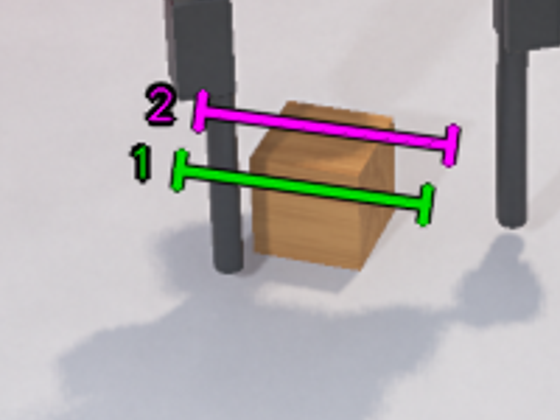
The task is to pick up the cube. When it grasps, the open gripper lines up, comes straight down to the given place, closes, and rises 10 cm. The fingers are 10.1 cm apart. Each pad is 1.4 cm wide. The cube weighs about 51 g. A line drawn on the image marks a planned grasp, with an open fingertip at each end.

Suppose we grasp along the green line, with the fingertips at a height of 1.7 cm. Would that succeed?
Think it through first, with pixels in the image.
Open fingertips: (179, 170) and (425, 204)
Way in: clear.
The fingers overlap it by 2.7 cm from their tips.
Width at the pads: 4.3 cm
Once gripped, the pads press on it head-on.
Weight: about 51 g
Center of mass: (323, 184), 0.3 cm horizontally from the middle of where it's gripped
The pads can hold that.
Answer: Yes
